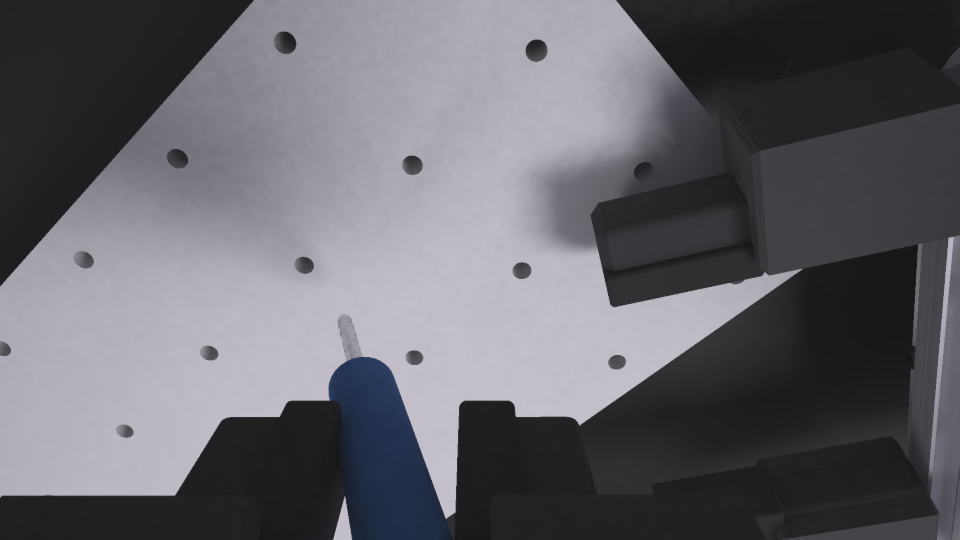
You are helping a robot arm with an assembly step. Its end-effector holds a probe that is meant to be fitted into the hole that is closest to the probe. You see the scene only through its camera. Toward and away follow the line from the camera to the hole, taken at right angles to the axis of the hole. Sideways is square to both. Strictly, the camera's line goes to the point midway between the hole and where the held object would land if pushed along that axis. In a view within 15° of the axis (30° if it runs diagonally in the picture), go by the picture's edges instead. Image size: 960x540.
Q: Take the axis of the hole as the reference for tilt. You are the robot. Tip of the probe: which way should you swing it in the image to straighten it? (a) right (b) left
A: a
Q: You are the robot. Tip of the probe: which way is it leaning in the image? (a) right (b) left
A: b
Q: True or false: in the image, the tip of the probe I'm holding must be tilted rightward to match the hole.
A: True
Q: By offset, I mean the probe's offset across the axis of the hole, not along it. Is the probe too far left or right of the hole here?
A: right
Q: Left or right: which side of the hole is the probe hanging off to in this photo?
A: right
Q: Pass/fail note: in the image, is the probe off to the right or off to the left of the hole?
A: Off to the right
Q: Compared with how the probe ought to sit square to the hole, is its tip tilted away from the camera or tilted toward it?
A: Away from the camera
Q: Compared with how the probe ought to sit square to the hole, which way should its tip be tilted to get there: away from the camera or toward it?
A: Toward it
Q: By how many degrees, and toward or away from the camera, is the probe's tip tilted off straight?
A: 16 degrees, away from the camera.
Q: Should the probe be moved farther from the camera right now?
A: No
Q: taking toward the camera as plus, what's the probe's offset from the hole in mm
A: -1.5 mm
